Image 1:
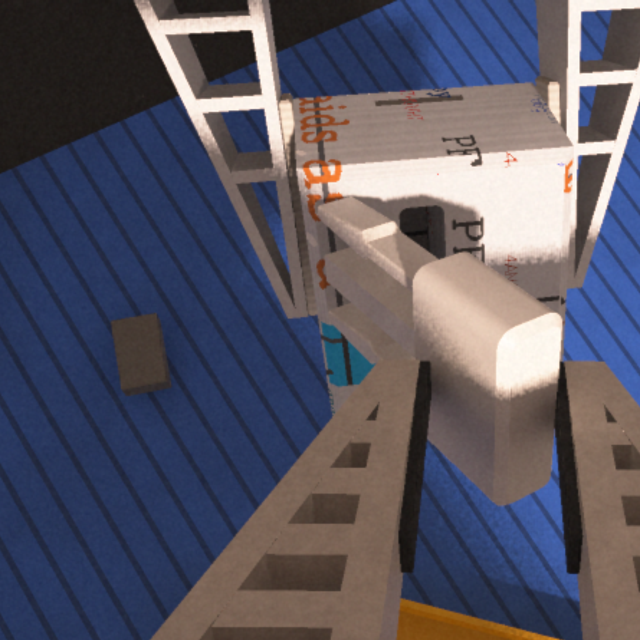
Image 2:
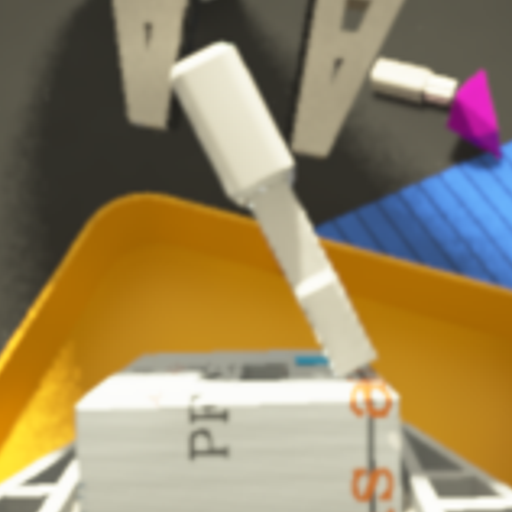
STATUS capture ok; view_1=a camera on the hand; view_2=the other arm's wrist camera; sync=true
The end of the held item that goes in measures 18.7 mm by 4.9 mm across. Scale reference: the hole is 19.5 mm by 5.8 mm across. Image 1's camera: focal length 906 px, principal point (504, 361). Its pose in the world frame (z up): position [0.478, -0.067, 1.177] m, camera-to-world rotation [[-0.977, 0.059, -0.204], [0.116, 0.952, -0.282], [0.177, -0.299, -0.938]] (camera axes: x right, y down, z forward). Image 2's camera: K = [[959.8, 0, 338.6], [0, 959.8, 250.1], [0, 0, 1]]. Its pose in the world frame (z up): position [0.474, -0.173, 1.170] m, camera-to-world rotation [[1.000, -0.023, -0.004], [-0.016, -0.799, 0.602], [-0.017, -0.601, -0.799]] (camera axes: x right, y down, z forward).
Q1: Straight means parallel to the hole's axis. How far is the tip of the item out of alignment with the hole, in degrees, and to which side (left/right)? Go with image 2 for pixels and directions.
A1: 26 degrees, right
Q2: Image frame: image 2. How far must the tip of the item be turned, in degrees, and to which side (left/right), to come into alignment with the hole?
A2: 26 degrees, left
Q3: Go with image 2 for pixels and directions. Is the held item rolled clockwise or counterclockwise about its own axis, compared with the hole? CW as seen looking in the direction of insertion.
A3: Clockwise
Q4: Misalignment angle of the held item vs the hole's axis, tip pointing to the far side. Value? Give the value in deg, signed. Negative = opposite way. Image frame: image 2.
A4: 1
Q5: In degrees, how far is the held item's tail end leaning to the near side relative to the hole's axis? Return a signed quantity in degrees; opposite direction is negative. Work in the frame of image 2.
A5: 1
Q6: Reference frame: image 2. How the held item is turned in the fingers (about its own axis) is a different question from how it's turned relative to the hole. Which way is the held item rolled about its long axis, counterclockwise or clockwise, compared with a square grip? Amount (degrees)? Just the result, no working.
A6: Clockwise, 1 degree
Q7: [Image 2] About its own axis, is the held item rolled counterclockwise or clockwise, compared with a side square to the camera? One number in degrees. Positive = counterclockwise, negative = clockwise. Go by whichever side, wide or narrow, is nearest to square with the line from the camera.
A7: 0
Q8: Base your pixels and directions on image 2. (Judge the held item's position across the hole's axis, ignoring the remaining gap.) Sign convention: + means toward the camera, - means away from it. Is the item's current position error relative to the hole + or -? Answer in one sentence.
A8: The error is +.
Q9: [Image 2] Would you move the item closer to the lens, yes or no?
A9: No
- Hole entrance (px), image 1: (425, 272)
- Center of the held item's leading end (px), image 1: (340, 261)
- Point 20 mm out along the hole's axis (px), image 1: (447, 360)
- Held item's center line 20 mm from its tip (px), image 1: (428, 333)
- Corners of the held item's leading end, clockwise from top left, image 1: (317, 205), (353, 195), (362, 310), (329, 322)
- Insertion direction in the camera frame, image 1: [-0.20, -0.59, 0.78]
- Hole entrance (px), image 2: (264, 372)
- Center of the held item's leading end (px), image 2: (353, 358)
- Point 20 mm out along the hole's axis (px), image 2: (261, 211)
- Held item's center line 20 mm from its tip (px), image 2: (277, 211)
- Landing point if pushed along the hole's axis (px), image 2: (353, 373)
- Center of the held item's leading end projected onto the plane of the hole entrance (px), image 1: (340, 254)
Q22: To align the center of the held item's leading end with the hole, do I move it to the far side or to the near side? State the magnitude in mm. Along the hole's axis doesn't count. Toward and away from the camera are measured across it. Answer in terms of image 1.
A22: Far side, 4.9 mm
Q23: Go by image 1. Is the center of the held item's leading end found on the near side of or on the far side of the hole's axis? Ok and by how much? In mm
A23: Near side, 4.9 mm
